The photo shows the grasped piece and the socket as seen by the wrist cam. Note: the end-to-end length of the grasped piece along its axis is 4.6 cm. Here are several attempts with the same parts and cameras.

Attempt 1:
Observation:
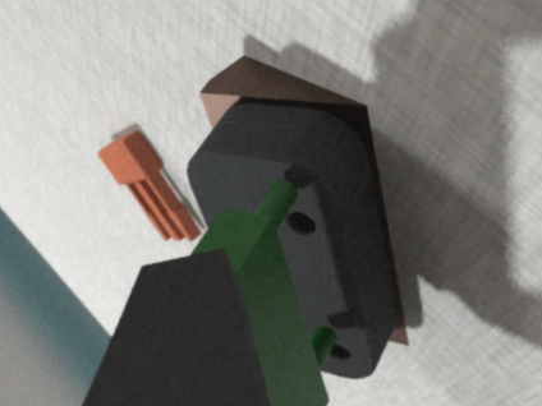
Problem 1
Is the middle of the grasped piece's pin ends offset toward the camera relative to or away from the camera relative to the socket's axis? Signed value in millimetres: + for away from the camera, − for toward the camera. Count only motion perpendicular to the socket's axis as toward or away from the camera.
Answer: -10

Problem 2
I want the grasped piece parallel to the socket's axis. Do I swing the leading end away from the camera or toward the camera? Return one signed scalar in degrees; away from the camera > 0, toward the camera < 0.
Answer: -1

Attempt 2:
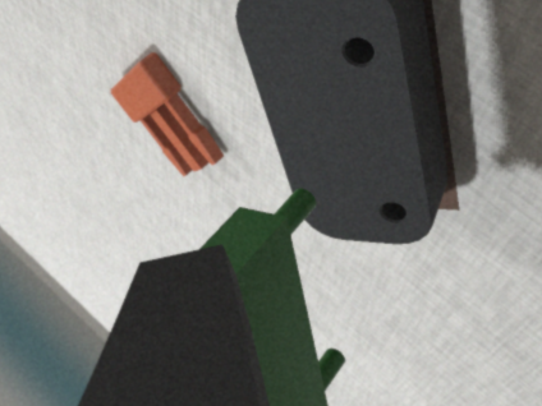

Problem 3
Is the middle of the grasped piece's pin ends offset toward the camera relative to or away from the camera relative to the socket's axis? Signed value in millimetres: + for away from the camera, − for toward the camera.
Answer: 14

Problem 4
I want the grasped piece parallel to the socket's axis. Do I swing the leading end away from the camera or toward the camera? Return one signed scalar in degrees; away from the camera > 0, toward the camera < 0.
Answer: -3

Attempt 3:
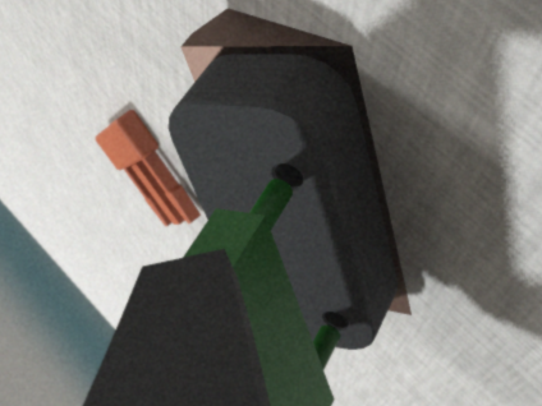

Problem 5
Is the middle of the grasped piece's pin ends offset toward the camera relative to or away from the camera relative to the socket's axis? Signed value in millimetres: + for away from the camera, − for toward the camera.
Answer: 0

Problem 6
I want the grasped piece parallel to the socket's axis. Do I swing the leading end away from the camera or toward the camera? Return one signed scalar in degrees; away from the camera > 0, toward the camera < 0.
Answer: 0

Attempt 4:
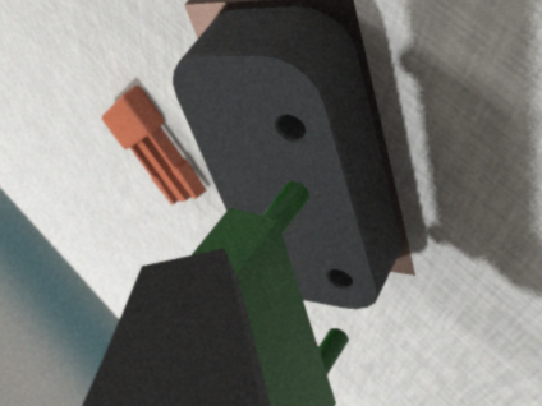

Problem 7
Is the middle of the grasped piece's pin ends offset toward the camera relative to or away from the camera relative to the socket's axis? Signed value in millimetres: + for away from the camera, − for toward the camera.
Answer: 2

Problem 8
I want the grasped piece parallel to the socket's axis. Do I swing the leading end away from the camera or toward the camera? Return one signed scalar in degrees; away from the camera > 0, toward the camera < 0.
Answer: 3

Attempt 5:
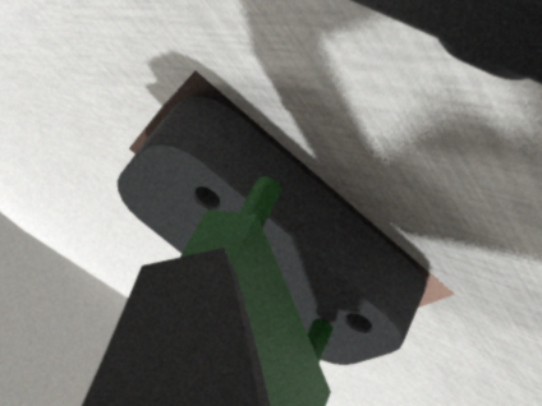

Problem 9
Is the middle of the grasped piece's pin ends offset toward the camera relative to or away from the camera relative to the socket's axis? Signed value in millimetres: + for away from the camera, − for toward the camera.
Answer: -6

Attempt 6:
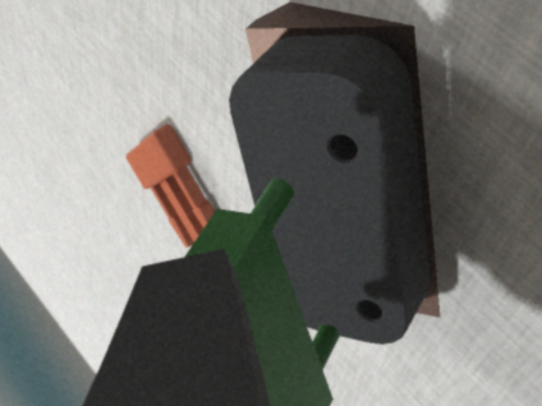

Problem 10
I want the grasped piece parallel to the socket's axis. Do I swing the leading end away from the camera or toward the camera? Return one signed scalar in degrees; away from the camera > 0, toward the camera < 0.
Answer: 7

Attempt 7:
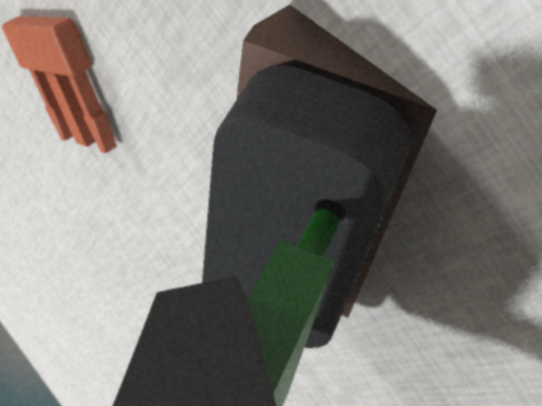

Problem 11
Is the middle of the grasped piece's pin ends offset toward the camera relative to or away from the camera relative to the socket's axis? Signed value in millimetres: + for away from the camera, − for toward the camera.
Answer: 0

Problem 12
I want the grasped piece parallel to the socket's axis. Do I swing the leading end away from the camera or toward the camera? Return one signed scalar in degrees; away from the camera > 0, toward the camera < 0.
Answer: 0
